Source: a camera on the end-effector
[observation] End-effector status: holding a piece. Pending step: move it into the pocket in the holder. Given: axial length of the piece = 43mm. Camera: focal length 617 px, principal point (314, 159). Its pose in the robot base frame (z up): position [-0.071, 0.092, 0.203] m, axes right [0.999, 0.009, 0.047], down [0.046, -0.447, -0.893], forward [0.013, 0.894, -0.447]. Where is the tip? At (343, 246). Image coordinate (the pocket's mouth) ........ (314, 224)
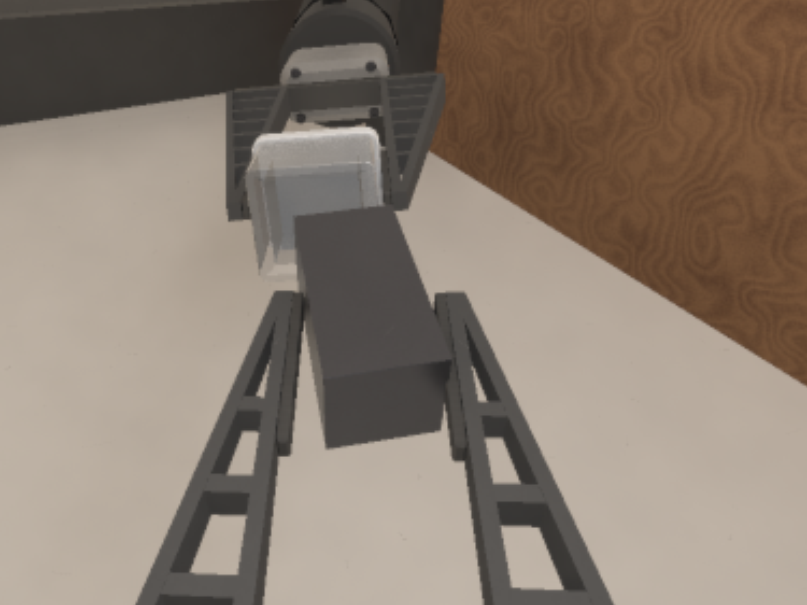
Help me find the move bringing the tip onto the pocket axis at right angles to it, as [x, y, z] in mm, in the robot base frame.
[-7.7, 0.5, -0.6]
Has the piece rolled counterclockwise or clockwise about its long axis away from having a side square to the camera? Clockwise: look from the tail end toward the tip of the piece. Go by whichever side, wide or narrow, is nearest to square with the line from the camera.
clockwise
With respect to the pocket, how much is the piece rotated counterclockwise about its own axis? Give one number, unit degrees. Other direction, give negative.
-4
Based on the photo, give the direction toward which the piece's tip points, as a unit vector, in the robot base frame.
[-0.16, 0.97, 0.15]
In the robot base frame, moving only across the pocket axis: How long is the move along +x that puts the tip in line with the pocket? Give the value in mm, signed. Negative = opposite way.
-7.7
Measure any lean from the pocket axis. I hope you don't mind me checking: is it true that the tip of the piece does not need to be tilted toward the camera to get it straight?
Yes
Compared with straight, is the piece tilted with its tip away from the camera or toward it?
It's tilted with its tip toward the camera.
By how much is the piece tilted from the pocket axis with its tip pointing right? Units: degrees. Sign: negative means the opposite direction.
-14
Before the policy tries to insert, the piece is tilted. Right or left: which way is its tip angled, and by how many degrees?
Left, 14 degrees
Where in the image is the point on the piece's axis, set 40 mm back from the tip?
(381, 390)
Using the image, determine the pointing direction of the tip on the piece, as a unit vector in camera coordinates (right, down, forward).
[-0.15, -0.58, 0.80]
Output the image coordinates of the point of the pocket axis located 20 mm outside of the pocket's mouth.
(308, 264)
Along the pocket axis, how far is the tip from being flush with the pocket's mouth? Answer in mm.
11.2 mm
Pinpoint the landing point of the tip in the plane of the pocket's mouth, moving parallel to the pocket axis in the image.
(344, 225)
